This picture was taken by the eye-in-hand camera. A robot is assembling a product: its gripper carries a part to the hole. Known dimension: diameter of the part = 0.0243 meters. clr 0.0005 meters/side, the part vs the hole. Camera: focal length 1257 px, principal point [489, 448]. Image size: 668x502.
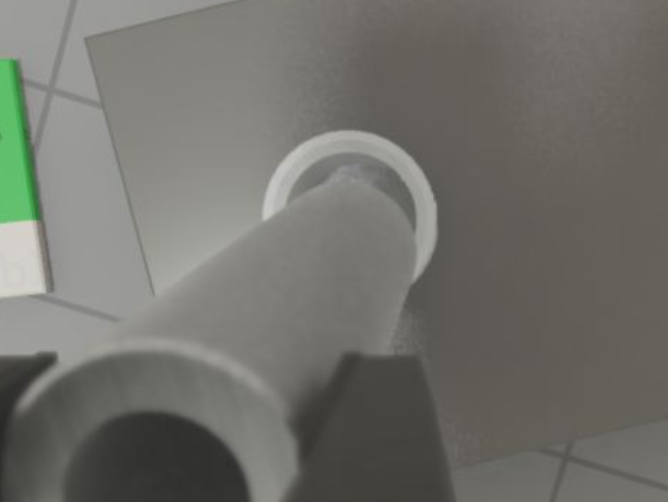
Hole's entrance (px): [349, 219]
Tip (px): [346, 253]
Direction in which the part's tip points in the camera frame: [0.00, -0.29, 0.96]
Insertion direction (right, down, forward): [-0.01, -0.12, 0.99]
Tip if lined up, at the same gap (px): [335, 210]
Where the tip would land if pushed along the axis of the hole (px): [358, 257]
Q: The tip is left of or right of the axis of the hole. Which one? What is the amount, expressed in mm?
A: Right, 1.6 mm
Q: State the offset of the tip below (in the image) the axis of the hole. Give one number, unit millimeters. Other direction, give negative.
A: 7.1
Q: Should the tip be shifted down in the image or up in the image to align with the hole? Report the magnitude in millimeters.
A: Up, 7.1 mm
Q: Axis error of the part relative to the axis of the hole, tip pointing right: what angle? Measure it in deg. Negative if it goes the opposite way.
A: 1
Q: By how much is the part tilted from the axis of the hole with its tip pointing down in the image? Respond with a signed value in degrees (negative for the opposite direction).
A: -10
